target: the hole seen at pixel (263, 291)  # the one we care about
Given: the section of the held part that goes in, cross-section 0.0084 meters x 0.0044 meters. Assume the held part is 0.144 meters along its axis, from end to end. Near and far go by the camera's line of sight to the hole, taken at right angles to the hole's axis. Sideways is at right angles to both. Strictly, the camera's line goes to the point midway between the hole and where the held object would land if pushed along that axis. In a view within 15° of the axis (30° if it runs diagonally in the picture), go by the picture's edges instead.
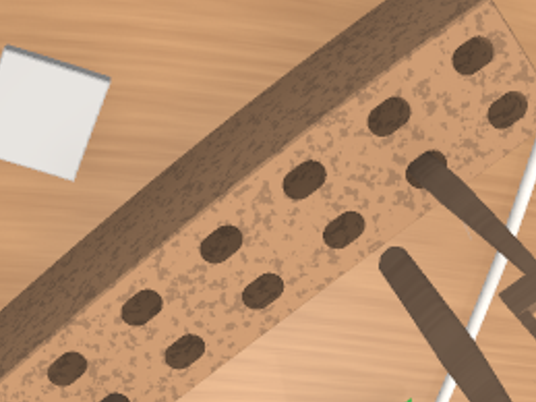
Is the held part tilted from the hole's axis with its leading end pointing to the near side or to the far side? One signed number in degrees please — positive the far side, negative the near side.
0

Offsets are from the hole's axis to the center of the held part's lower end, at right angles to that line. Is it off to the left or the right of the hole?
right

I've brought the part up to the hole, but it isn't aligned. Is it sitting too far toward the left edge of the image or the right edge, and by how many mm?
The right edge, 34.0 mm
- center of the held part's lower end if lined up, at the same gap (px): [277, 327]

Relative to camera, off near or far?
Near

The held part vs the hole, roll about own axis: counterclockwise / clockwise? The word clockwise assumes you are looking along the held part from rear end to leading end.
counterclockwise
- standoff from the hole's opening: 2.25 cm
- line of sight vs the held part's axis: 27°
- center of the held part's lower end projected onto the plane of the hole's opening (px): [365, 224]
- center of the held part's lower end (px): [388, 254]
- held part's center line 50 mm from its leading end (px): [453, 345]
